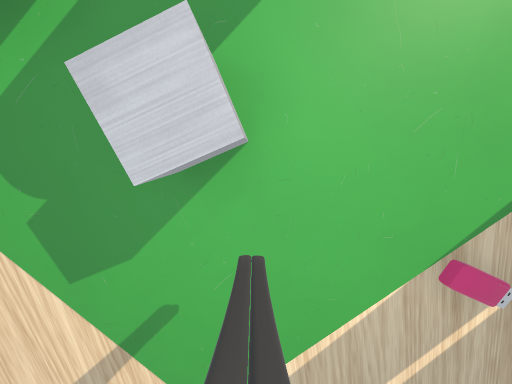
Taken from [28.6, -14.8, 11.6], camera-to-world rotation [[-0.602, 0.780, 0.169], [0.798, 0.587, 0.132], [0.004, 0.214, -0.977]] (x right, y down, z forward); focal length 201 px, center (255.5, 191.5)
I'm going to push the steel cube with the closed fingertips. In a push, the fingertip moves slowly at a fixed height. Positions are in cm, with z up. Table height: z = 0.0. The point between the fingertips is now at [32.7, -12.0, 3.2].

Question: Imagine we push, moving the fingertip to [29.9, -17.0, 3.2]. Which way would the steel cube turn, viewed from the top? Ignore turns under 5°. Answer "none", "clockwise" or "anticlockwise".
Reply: none
